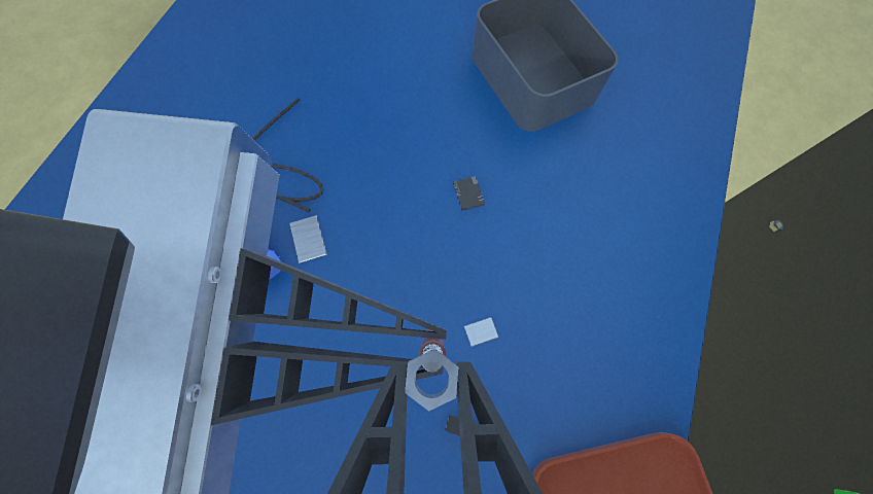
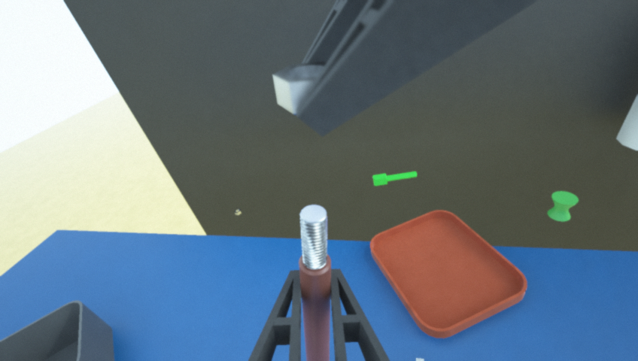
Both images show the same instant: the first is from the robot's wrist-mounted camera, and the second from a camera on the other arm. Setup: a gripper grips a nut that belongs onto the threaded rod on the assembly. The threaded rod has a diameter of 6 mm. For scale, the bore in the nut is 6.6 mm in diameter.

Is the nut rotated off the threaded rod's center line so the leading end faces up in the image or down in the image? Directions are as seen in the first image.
down

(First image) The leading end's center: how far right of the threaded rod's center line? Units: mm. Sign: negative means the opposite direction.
0.0

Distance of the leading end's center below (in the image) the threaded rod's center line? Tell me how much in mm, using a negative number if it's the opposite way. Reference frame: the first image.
0.1

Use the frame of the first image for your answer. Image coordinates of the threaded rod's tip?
(432, 360)

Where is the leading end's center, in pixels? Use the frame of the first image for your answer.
(432, 377)

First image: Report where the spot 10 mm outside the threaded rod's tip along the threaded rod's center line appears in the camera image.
(432, 366)

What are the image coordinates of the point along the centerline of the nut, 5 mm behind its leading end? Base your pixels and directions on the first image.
(431, 379)

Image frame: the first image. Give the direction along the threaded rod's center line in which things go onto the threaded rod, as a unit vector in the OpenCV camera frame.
[-0.01, 0.15, 0.99]

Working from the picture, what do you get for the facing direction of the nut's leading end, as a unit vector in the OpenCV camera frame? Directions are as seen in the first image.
[0.00, 0.22, 0.98]

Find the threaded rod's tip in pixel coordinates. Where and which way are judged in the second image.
(313, 213)

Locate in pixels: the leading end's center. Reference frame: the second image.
(310, 102)

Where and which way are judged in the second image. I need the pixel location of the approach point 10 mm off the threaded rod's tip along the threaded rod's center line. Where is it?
(312, 174)

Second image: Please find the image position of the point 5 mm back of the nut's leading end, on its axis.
(307, 71)

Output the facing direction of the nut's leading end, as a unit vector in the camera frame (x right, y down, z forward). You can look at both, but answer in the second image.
[0.08, 0.80, 0.59]

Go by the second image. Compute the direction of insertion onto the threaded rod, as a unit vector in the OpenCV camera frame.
[0.01, 0.82, 0.57]

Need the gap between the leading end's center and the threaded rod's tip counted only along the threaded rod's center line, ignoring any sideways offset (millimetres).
24.5

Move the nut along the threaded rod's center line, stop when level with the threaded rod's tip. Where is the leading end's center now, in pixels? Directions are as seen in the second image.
(314, 213)

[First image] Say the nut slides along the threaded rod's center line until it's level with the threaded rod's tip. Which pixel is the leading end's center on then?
(432, 361)

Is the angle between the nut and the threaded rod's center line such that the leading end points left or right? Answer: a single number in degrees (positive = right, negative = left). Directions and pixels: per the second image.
4
